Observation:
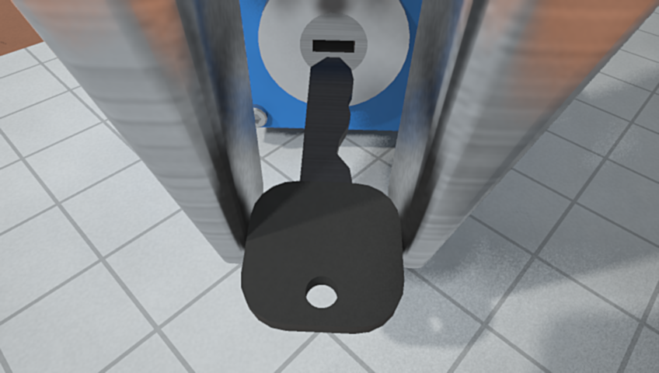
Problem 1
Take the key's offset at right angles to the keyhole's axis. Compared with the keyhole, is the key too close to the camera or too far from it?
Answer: Too close
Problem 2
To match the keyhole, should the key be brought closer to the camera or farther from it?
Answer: Farther
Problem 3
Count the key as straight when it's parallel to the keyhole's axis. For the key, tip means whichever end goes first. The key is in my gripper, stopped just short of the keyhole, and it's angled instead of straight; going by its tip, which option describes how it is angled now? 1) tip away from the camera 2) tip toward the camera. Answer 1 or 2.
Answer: 2
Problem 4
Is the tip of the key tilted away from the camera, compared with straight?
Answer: No
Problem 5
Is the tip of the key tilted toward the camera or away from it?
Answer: toward
